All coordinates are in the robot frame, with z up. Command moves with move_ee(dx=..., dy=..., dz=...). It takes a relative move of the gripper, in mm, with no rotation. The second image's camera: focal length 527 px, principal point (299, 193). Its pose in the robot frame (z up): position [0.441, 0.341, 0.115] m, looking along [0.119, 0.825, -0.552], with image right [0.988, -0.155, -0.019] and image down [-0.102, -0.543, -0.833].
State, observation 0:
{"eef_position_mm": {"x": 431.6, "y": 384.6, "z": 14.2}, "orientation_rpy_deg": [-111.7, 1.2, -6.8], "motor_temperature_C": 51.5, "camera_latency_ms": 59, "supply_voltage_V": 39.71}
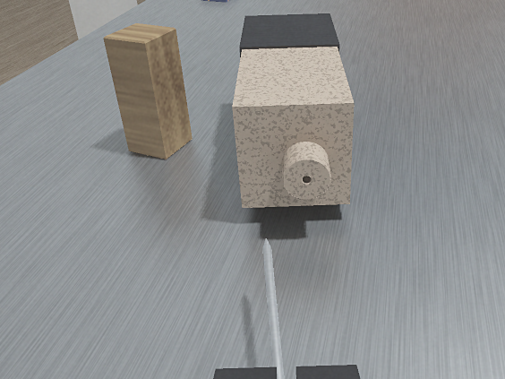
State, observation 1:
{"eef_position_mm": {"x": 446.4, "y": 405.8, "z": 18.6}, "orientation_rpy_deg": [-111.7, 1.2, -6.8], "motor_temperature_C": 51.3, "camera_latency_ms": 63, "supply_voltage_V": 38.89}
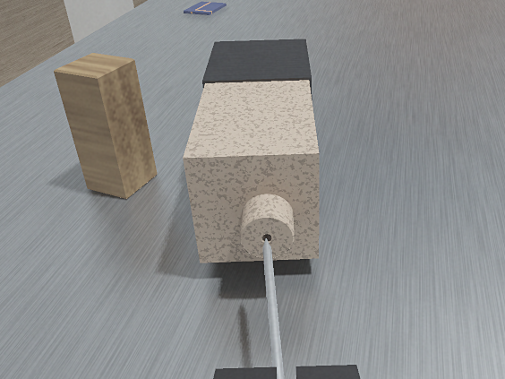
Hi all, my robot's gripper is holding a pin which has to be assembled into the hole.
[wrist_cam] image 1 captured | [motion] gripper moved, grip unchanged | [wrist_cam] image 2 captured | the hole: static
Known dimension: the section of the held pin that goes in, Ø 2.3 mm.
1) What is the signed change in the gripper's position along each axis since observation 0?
{"x": 14.8, "y": 21.2, "z": 4.4}
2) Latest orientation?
[-111.7, 1.2, -6.8]
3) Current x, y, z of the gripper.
{"x": 446.4, "y": 405.8, "z": 18.6}
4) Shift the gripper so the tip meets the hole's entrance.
move_ee(dx=0.4, dy=2.6, dz=-2.0)
